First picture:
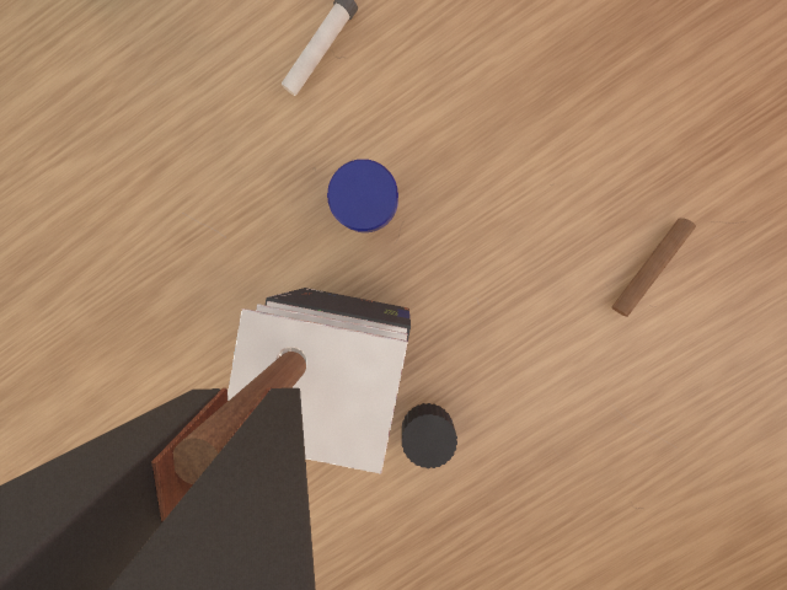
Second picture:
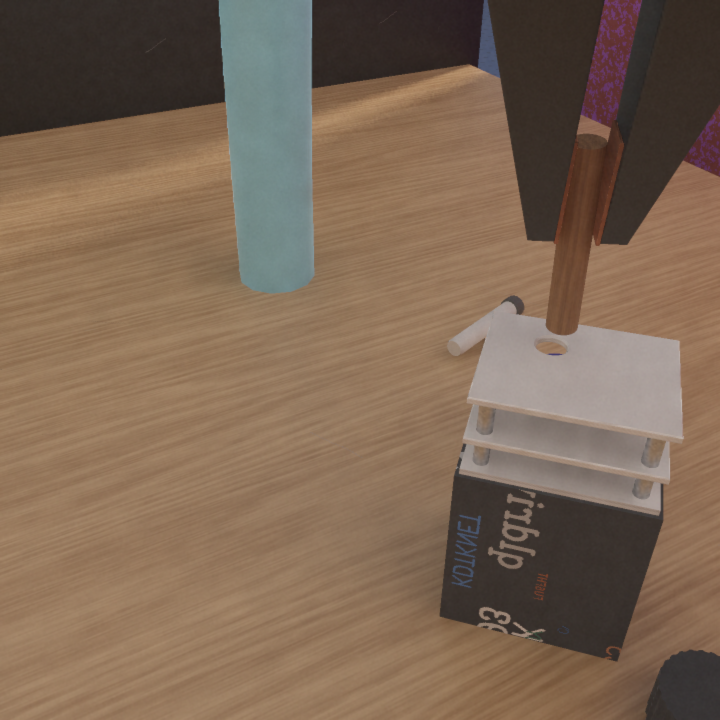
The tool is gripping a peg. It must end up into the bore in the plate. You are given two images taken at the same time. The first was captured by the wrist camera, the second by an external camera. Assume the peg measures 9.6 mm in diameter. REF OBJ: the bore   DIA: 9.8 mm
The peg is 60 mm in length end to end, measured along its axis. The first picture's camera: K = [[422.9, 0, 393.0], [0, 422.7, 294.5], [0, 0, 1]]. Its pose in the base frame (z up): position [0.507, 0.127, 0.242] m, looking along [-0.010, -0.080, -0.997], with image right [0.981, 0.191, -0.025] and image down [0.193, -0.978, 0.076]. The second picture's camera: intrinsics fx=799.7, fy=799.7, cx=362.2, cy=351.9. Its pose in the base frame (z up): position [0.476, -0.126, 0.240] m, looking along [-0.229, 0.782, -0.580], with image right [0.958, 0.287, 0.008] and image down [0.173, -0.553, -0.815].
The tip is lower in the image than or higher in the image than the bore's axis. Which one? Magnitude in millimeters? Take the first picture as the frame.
0.5 mm higher

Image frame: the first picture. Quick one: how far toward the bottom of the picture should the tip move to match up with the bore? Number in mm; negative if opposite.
0.5
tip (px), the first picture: (291, 365)
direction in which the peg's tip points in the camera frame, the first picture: [0.07, -0.14, 0.99]
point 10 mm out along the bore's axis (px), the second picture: (556, 318)
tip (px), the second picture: (561, 325)
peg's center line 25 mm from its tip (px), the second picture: (571, 256)
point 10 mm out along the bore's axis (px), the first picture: (283, 369)
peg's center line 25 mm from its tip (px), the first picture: (263, 393)
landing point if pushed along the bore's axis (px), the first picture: (297, 360)

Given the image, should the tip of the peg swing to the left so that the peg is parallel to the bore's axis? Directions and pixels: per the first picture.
yes

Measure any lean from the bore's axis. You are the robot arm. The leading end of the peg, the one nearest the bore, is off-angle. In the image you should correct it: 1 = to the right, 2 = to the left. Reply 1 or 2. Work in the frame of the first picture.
2
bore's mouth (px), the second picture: (551, 345)
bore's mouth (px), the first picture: (291, 362)

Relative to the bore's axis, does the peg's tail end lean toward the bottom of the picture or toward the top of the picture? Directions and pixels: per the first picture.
down

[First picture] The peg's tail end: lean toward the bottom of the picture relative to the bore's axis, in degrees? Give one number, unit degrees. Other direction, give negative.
3.8
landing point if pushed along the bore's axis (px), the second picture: (558, 344)

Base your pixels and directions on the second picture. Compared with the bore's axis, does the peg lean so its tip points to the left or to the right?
right

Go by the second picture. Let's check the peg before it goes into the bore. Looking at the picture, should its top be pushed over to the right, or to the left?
Right
